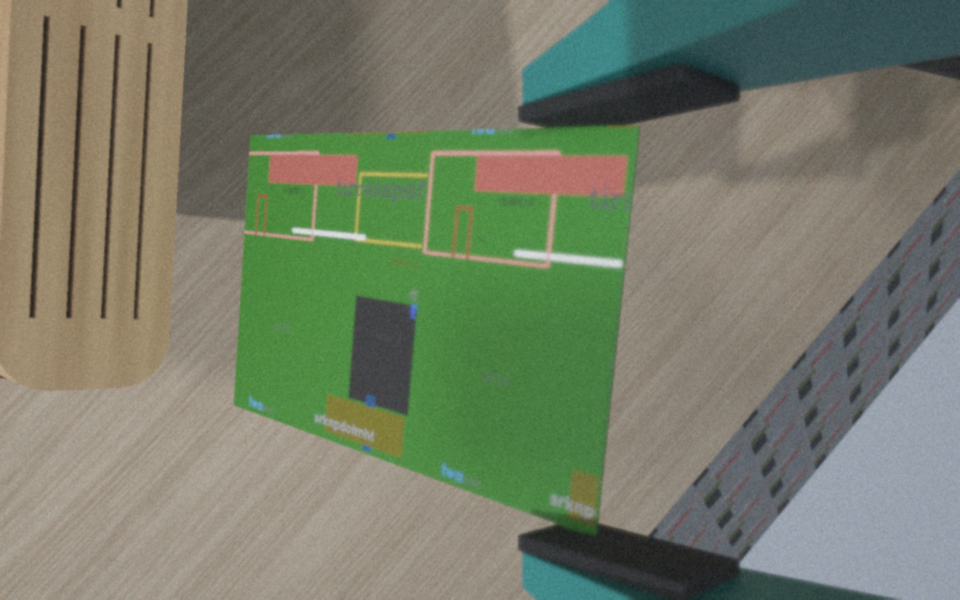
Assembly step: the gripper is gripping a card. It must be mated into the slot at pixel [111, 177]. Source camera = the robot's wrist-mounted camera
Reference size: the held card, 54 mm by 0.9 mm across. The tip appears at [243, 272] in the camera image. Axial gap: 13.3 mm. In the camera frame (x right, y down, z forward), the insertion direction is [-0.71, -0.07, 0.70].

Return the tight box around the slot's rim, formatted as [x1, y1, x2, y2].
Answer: [100, 39, 121, 313]
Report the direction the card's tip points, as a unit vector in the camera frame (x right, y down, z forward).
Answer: [-0.76, -0.13, 0.64]
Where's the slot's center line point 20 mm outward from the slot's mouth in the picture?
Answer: [154, 172]
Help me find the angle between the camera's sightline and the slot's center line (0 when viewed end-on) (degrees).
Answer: 21
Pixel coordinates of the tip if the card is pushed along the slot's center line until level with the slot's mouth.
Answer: [211, 269]
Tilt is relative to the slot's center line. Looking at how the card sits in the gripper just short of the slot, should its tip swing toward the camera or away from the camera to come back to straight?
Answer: Its tip should swing 4° away from the camera.
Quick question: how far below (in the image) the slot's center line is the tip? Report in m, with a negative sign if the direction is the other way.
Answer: 0.0184
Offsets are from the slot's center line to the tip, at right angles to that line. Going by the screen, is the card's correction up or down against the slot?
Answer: The correction is up on the screen.
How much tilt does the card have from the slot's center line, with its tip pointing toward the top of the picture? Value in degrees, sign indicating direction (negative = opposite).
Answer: 3
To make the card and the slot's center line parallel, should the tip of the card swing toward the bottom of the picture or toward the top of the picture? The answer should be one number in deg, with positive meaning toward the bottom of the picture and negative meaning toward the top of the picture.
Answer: 3
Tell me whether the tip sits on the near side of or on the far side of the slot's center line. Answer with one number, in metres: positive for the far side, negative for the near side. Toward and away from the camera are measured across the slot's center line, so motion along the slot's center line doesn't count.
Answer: 0.0198
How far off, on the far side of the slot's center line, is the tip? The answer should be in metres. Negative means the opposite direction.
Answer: 0.0198
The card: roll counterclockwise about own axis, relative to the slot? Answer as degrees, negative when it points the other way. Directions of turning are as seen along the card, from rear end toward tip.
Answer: 1
